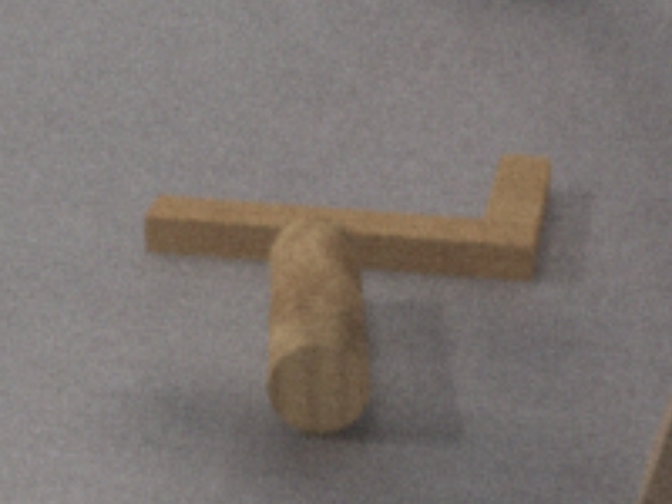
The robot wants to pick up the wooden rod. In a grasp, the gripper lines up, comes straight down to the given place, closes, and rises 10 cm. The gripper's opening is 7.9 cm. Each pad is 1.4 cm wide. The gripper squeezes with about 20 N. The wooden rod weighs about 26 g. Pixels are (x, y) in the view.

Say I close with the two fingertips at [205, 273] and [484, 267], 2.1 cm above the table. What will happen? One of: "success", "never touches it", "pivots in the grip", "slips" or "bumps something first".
slips
